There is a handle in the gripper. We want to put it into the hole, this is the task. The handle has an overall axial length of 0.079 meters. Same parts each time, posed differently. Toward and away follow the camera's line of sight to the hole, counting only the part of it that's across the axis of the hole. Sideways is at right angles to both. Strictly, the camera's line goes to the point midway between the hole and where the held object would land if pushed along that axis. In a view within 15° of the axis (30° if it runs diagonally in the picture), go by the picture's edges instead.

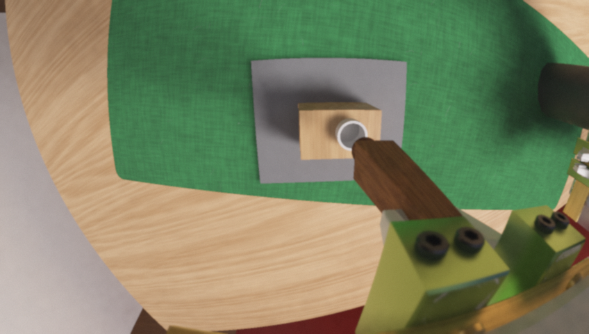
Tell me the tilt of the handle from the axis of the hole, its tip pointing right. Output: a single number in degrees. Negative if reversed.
-2
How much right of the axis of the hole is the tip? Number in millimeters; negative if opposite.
0.0
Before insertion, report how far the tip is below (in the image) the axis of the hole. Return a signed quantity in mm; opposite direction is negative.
0.0
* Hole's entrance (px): x=352, y=136
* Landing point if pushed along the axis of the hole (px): x=352, y=136
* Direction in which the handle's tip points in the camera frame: [-0.04, -0.38, 0.93]

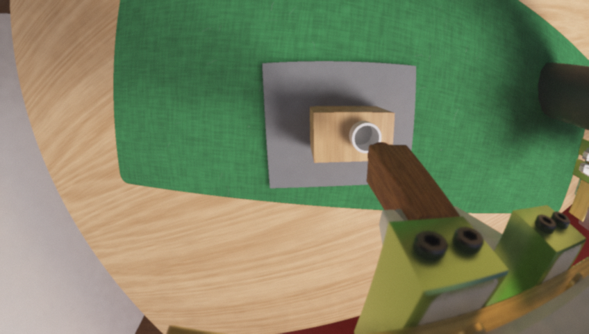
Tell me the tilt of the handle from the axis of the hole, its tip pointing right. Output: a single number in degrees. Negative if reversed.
6
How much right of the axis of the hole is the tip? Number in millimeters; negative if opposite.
0.4
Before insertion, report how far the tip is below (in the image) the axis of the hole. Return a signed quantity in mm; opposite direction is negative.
3.0
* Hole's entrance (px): x=367, y=138
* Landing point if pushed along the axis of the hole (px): x=367, y=142
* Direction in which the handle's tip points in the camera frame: [0.10, -0.34, 0.94]

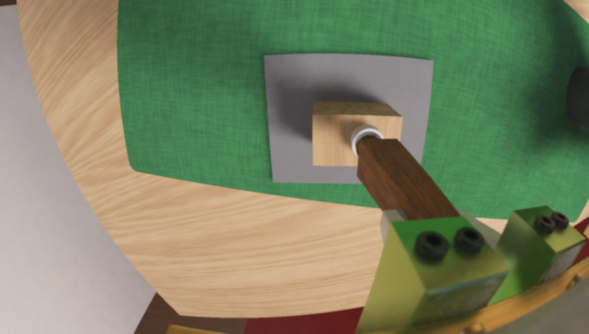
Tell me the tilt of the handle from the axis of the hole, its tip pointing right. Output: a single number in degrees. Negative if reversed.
-7
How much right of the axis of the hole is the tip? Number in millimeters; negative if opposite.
-0.8
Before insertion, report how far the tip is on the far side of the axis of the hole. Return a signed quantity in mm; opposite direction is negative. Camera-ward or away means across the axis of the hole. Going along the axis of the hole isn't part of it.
-4.3
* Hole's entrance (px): x=368, y=144
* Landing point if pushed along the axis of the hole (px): x=365, y=139
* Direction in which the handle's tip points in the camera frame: [0.00, -0.40, 0.92]

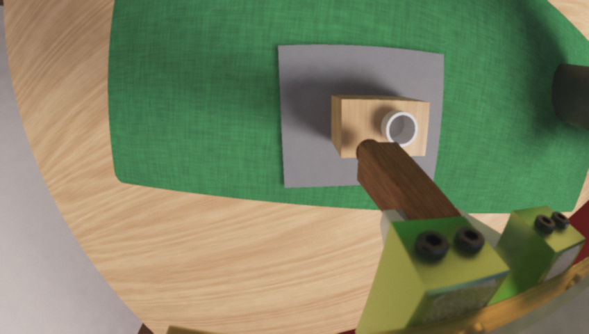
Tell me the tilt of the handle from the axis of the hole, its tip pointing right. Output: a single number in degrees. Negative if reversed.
0
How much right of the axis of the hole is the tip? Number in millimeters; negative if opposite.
-20.9
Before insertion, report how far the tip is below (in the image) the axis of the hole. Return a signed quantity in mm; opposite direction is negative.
12.7
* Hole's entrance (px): x=402, y=129
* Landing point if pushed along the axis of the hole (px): x=367, y=150
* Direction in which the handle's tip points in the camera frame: [0.00, -0.36, 0.93]

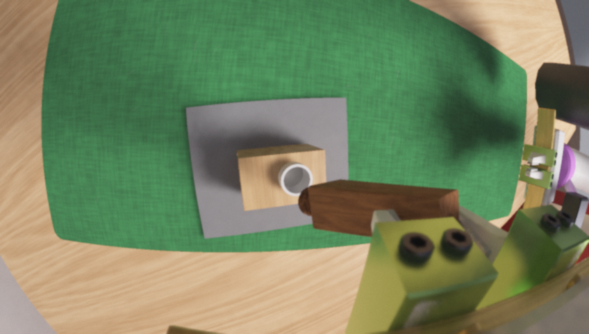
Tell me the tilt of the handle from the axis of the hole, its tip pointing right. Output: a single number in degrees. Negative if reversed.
-15
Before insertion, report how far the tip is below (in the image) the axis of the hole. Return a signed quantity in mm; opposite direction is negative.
4.7
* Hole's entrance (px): x=297, y=180
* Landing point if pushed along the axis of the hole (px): x=297, y=187
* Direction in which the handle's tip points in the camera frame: [-0.48, 0.05, 0.88]

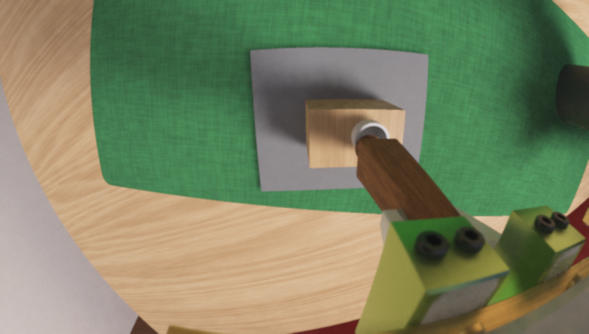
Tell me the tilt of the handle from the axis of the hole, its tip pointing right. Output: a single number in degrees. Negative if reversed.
0
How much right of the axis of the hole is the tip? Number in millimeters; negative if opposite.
-2.4
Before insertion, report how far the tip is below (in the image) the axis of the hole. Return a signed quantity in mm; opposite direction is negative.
3.8
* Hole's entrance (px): x=372, y=141
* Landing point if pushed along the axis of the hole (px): x=367, y=147
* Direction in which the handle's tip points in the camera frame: [-0.01, -0.40, 0.92]

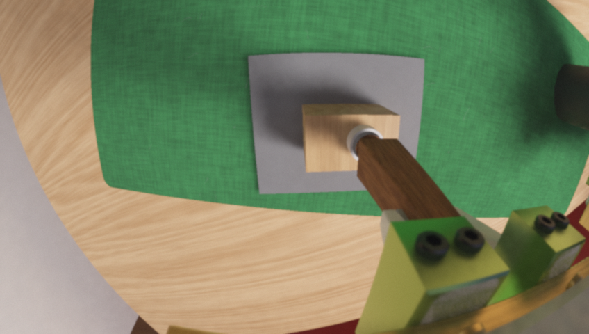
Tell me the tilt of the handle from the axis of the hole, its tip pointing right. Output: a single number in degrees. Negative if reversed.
0
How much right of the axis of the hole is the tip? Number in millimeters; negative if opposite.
0.0
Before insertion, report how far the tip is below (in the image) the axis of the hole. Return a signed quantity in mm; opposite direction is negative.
0.0
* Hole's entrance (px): x=367, y=146
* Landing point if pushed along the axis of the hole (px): x=367, y=146
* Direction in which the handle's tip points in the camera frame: [0.00, -0.40, 0.92]

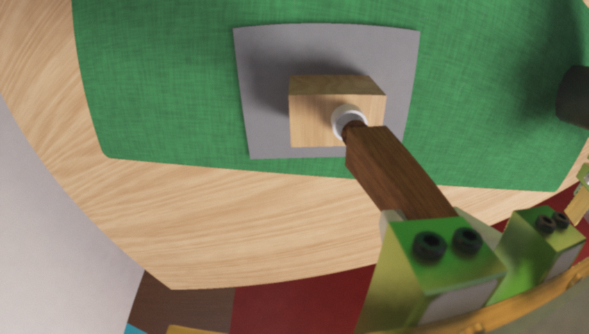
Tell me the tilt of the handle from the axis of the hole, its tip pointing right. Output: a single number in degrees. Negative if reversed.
-10
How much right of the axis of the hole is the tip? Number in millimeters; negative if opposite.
0.8
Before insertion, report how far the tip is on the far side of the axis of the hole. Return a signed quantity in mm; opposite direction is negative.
-1.7
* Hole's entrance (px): x=350, y=126
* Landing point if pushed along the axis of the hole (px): x=350, y=123
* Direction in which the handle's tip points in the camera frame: [-0.14, -0.51, 0.85]
